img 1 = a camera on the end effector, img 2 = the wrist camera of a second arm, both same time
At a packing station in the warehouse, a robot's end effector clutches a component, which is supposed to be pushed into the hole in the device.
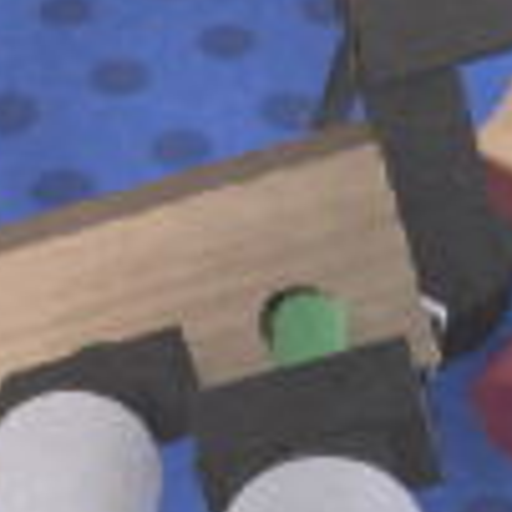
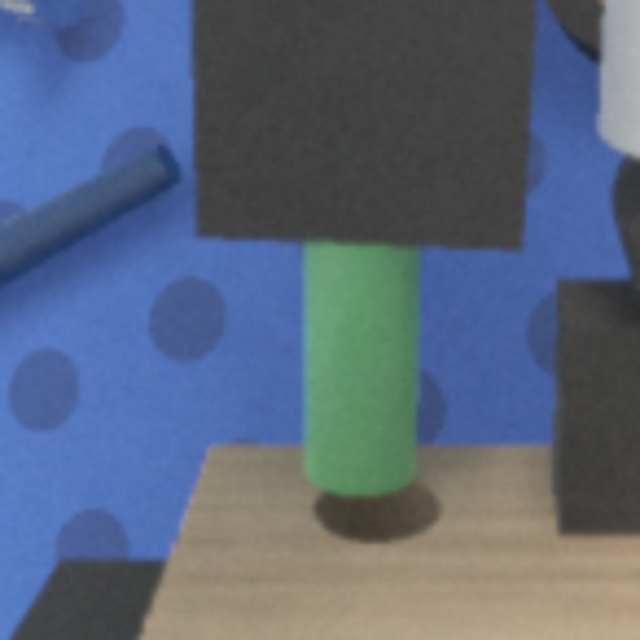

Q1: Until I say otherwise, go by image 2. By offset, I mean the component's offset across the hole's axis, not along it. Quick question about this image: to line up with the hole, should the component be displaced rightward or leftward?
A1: It should be displaced rightward.
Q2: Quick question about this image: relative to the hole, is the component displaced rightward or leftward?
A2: It's displaced leftward.
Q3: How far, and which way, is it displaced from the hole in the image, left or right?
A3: 1.2 mm left
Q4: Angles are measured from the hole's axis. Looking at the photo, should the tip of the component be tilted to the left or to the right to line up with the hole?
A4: To the right.
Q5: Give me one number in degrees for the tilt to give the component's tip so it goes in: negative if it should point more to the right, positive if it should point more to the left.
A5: -3°
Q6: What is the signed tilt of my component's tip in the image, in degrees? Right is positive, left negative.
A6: -3°
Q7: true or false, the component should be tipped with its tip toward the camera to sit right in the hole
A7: false
